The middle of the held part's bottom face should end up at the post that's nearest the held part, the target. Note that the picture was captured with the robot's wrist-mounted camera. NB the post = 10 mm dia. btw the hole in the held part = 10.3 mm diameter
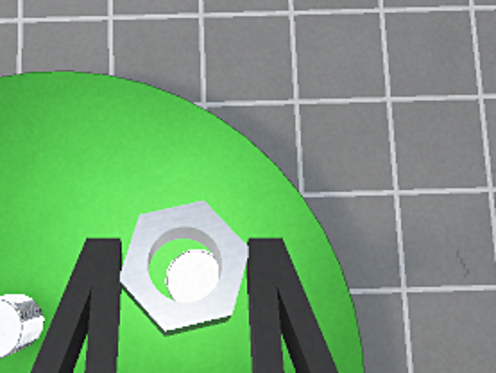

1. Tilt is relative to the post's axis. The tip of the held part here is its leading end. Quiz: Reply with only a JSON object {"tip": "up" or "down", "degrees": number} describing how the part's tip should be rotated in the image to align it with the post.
{"tip": "up", "degrees": 9.1}
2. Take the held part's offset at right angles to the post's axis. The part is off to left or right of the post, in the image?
Left
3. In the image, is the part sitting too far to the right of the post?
No
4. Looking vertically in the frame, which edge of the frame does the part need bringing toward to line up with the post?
The bottom edge
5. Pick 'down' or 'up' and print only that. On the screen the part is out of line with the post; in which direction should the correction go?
down
